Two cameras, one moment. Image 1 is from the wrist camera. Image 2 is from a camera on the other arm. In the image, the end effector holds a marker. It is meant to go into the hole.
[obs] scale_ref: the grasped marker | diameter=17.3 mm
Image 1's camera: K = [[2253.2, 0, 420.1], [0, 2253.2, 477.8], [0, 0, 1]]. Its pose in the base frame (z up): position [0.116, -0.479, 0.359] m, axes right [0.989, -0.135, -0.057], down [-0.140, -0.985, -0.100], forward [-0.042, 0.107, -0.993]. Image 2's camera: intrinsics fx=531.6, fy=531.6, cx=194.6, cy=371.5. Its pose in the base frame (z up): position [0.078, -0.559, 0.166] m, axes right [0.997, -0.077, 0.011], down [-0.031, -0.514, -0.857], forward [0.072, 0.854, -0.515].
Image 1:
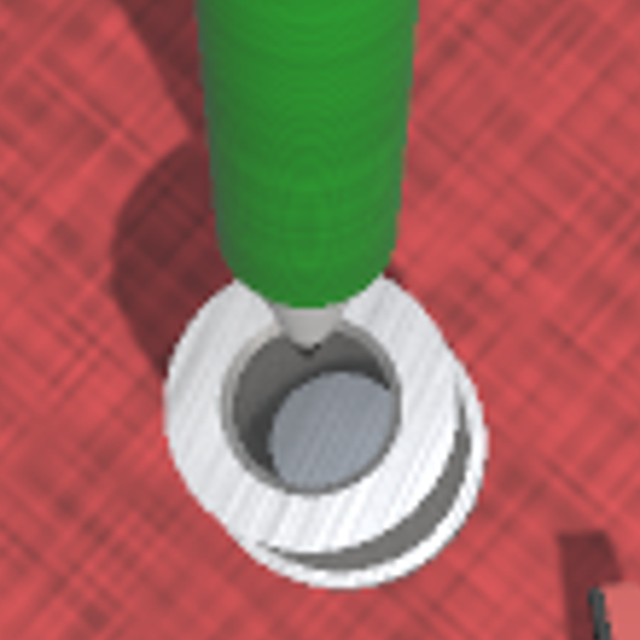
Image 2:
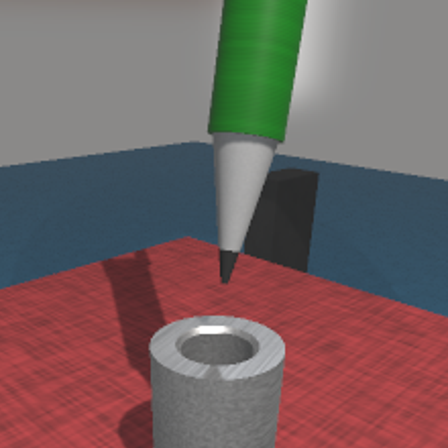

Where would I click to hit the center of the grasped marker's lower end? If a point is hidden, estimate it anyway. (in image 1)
(307, 351)

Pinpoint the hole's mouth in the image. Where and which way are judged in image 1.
(310, 404)

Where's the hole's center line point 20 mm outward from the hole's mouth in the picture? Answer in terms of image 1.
(290, 379)

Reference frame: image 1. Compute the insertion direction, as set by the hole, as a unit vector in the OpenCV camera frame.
[0.06, 0.10, 0.99]

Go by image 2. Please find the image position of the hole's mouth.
(217, 344)

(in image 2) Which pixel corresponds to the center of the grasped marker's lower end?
(224, 283)

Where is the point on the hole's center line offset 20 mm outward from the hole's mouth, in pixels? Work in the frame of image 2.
(220, 268)

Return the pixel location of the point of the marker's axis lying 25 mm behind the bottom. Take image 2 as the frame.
(240, 175)

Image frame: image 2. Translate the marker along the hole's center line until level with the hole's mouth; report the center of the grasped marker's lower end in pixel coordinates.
(222, 337)

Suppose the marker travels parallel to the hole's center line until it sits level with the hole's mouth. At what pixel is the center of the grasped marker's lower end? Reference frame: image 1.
(320, 371)

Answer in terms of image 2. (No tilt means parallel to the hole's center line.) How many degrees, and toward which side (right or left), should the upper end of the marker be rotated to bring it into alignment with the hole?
5.9° to the left

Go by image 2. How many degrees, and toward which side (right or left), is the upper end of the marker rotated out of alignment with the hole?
5.9° to the right

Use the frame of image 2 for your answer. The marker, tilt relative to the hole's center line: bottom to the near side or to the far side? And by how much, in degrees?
12.5° to the near side

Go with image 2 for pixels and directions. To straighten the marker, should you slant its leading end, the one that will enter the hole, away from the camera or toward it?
away

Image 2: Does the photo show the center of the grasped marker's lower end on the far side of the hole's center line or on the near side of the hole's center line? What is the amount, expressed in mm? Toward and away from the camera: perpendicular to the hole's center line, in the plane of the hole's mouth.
4 mm to the far side

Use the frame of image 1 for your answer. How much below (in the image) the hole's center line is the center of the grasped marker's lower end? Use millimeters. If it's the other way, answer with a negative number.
-4
